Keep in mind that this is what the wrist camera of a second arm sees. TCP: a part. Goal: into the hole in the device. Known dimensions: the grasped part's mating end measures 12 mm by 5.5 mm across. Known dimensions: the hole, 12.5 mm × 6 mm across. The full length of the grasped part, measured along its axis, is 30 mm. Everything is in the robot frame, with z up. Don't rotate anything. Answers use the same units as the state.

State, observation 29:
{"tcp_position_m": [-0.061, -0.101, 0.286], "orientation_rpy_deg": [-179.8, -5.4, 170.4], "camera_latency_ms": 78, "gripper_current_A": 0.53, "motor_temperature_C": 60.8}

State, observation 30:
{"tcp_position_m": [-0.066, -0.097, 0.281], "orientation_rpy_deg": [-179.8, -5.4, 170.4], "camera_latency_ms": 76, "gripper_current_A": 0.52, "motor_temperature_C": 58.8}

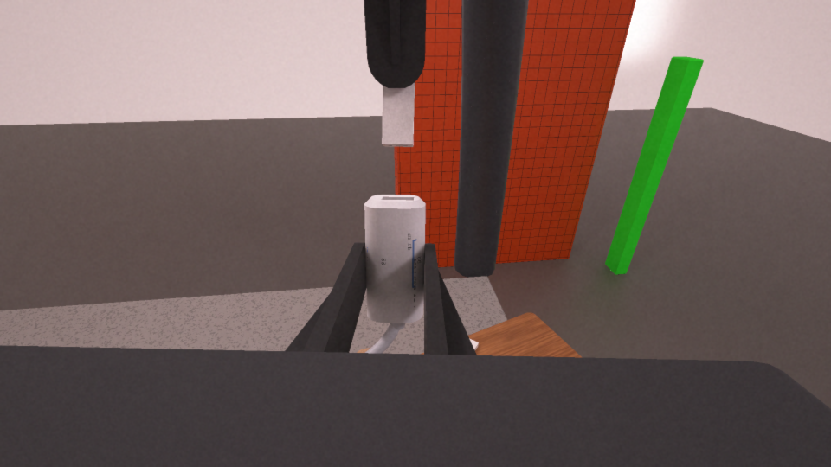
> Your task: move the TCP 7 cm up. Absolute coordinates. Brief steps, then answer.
Now at [-0.066, -0.097, 0.281]
Move by [0.000, 0.000, 0.070]
x: -0.066 + 0.000 = -0.066
y: -0.097 + 0.000 = -0.097
z: 0.281 + 0.070 = 0.351
Answer: [-0.066, -0.097, 0.351]

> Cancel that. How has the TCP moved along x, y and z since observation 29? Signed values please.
[-0.005, 0.004, -0.005]
